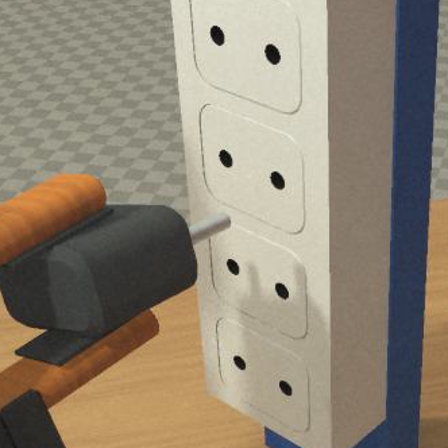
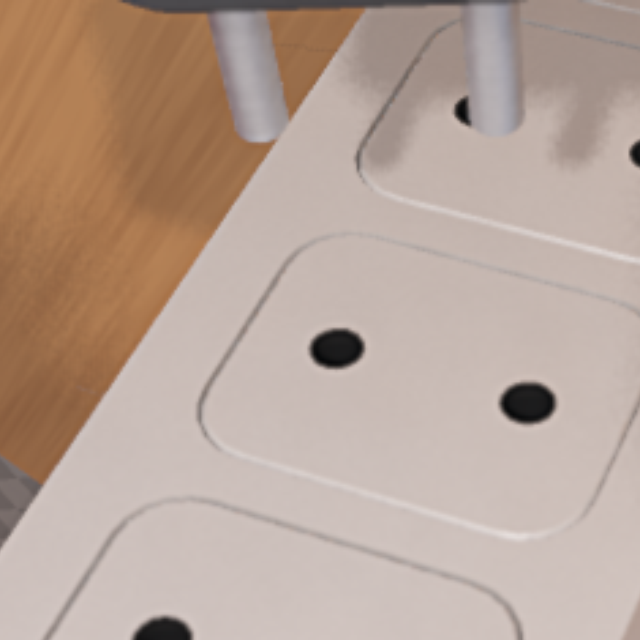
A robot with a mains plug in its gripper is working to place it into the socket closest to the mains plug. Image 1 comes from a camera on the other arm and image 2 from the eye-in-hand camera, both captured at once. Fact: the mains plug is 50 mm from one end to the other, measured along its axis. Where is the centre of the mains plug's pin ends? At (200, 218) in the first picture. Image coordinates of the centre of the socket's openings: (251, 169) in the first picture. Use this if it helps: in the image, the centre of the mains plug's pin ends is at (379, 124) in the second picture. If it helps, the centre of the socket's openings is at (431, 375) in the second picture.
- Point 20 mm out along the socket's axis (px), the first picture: (197, 198)
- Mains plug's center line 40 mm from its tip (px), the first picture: (74, 277)
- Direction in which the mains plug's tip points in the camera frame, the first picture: [0.61, -0.35, 0.71]
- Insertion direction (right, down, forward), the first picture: [0.63, -0.42, 0.65]
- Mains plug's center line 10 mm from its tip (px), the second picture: (363, 16)
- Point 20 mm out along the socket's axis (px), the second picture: (420, 195)
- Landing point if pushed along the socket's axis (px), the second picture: (397, 342)
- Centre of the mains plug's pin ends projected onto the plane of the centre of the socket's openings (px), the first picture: (264, 183)
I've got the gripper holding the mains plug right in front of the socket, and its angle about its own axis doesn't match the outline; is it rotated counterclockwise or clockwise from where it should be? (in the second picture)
It's rotated 19.0° counterclockwise from where it should be.
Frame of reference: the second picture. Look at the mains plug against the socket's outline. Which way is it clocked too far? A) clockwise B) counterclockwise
B
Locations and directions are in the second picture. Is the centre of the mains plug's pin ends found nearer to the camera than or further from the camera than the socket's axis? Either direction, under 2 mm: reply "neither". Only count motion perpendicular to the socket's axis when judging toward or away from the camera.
Further
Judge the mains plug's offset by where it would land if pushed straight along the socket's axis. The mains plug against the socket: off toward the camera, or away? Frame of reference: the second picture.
away
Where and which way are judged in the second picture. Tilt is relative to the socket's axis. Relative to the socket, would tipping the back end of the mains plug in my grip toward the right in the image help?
Yes
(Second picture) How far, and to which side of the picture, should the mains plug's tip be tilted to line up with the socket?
3.1° to the left
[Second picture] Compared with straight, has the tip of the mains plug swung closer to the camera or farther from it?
farther
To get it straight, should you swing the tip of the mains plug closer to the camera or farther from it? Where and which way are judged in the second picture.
closer
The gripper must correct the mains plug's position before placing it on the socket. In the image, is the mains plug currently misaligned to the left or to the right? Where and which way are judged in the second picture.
To the left
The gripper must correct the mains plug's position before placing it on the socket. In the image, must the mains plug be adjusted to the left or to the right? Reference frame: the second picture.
To the right
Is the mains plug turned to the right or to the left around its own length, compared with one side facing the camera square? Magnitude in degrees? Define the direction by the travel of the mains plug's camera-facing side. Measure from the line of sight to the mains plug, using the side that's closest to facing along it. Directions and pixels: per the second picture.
Left, 10.5°
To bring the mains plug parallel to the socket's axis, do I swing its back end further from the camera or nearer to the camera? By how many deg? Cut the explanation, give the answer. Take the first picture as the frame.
Further, 3.9°
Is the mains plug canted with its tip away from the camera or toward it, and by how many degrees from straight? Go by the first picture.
Tip away from the camera, 3.9°
